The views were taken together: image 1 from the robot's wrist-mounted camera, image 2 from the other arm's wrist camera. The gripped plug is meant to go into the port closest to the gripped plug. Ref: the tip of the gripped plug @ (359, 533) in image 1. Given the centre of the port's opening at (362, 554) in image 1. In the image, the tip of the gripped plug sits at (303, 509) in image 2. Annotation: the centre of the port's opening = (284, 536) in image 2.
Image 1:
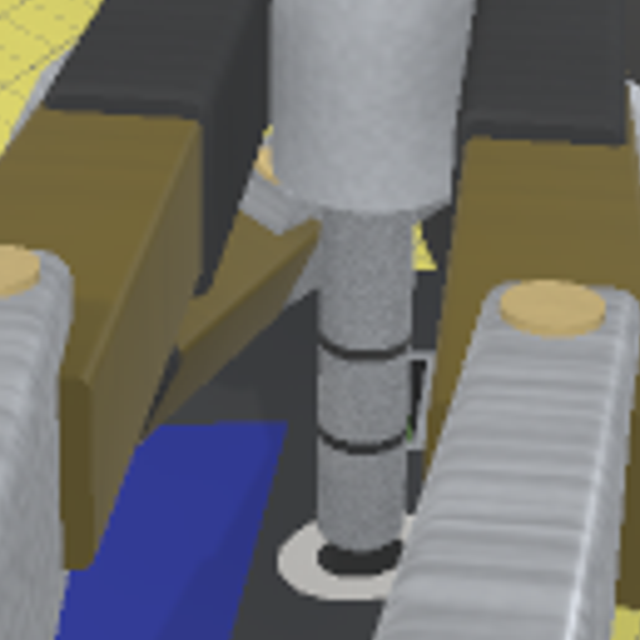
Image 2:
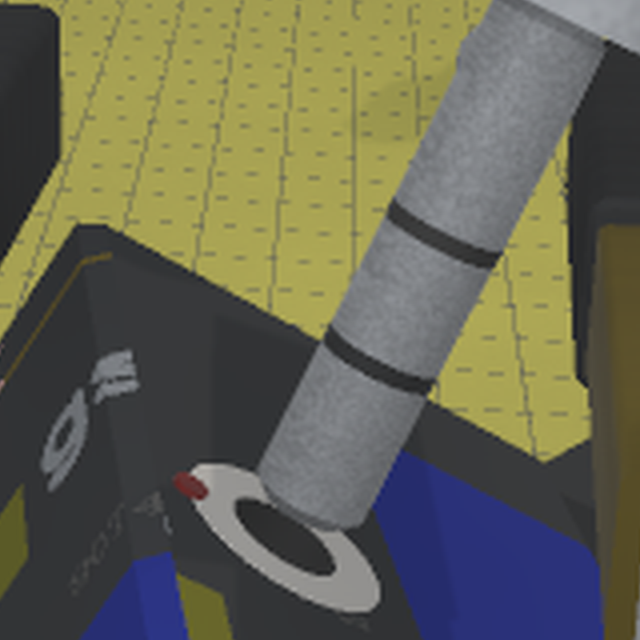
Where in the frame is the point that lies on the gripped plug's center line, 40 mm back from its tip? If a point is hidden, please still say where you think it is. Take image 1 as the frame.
(373, 25)

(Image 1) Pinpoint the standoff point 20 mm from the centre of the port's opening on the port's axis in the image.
(337, 306)

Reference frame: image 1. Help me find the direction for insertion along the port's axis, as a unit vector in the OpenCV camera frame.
[0.07, 0.91, 0.41]

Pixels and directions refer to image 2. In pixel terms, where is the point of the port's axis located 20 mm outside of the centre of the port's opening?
(496, 239)

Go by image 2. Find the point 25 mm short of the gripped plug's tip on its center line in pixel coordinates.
(514, 94)

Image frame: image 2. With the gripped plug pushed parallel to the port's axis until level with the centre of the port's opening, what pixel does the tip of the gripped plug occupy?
(284, 535)

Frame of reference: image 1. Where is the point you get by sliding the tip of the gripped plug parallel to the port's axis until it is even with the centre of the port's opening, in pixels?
(361, 555)

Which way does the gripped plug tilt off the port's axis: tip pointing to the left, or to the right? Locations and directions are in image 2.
right

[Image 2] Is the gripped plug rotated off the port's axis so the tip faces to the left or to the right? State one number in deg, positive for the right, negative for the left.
8

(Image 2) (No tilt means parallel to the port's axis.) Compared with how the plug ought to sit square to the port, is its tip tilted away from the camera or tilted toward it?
Toward it

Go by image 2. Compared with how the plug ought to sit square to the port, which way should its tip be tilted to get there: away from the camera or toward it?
Away from the camera

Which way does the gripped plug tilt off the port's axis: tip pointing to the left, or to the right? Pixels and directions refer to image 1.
left

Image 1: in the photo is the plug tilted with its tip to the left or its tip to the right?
left

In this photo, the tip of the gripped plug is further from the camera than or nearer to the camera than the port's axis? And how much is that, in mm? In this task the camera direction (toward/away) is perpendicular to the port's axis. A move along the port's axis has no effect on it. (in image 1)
nearer, 0.1 mm
